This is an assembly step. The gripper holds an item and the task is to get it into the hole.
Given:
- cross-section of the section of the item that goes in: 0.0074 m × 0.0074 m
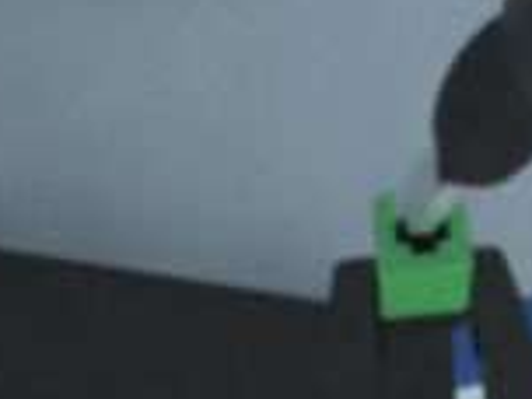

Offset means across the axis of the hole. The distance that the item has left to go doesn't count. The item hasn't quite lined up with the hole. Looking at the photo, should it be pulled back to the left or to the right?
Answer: It should be pulled back to the right.
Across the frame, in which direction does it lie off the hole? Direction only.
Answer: left
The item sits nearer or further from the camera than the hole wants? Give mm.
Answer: Nearer, 1 mm.
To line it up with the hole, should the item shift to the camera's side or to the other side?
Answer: the other side
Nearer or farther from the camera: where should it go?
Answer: farther
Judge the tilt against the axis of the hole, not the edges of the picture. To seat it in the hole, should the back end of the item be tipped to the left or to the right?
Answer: left
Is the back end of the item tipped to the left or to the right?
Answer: right
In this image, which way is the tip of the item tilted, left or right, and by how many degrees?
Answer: Left, 20 degrees
